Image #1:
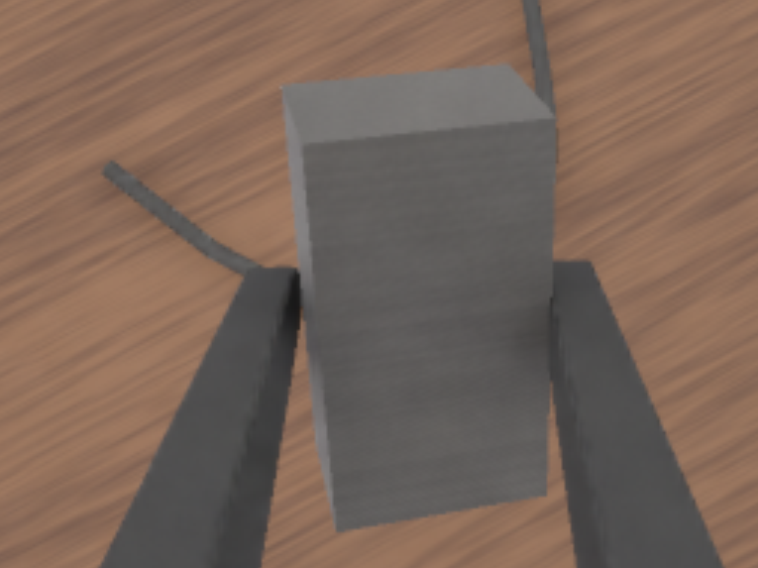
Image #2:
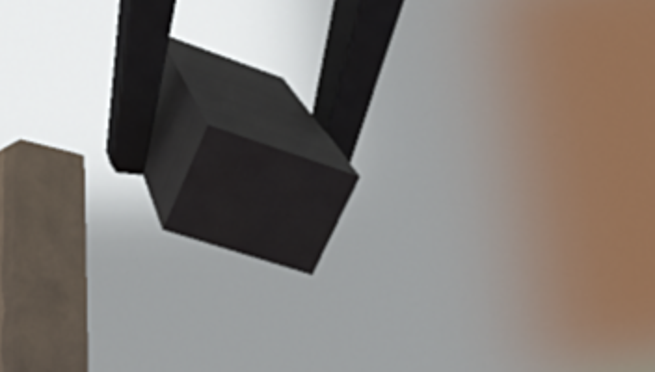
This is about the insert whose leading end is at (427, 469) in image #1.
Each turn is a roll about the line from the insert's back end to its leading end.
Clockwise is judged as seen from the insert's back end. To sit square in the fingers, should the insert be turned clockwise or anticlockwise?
clockwise
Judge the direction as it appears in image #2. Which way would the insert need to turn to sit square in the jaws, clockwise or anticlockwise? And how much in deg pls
13° anticlockwise
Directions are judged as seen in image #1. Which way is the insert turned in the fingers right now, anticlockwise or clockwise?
anticlockwise
